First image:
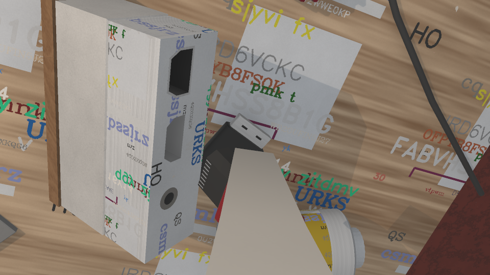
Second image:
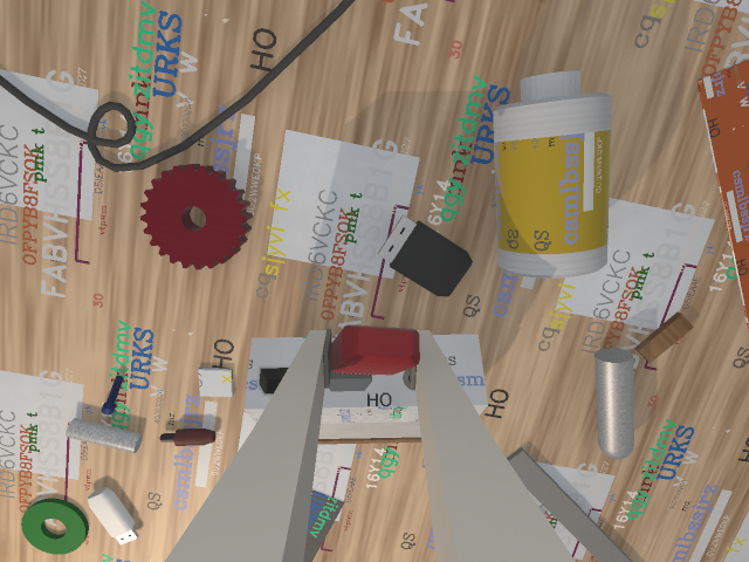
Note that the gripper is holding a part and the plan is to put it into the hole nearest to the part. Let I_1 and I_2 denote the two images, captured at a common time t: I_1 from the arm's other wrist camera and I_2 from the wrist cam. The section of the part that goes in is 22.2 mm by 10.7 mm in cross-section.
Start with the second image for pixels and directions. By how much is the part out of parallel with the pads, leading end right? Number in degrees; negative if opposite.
-11
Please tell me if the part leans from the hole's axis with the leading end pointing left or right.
Left
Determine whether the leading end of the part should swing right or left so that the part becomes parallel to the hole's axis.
Right
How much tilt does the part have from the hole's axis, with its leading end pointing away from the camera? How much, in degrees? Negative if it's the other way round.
14
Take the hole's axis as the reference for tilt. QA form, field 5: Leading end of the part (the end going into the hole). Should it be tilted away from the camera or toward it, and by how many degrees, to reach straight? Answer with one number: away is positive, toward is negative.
-14°
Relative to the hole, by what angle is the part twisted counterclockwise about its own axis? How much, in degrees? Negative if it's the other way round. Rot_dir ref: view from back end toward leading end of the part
-1
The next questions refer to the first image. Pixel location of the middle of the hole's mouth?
(174, 139)
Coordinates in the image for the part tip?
(211, 168)
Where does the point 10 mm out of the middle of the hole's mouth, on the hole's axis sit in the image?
(190, 148)
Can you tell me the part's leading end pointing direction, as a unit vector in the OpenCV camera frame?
[-0.60, -0.58, 0.55]
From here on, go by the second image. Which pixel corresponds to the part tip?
(357, 362)
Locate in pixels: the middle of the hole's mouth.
(348, 379)
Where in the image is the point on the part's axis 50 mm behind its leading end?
(382, 344)
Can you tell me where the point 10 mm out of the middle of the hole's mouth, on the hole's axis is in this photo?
(347, 372)
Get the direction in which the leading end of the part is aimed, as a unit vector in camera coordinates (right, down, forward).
[-0.20, 0.28, 0.94]
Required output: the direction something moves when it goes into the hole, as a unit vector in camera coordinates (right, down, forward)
[0.00, 0.49, 0.87]
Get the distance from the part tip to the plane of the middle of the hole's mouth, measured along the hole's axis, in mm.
22.9 mm
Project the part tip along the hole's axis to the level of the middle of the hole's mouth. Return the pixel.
(358, 378)
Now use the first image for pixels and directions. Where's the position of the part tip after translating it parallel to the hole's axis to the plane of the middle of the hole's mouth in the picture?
(174, 149)
